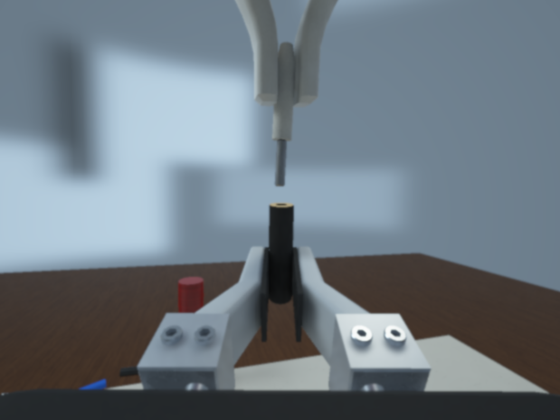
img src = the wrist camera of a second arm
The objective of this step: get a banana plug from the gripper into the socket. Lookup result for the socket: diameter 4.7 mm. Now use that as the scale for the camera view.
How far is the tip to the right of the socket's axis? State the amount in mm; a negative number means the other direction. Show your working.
Tip at (279, 186), socket at (281, 204)
Gap along the axis ≈ 7.6 mm
Pushed straight in, it lands at (279, 205)
Its miss has a component of 2.2 px to the left
Scale that way ≈ 2.47 px/mm
Offset = 2.2 / 2.47 = 0.9 mm
Final answer: -0.9

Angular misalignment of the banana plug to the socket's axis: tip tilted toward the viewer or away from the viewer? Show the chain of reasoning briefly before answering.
If it were straight, the banana plug would be seen about 84° from end-on
It's seen about 90° from end-on
Its rear end leans 90 - 84 = 6° away from the viewer, so its tip points toward the viewer
Final answer: Toward
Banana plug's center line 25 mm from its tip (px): (282, 121)
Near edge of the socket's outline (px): (281, 205)
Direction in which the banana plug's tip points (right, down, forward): [-0.05, 0.99, 0.11]
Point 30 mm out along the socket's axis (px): (282, 127)
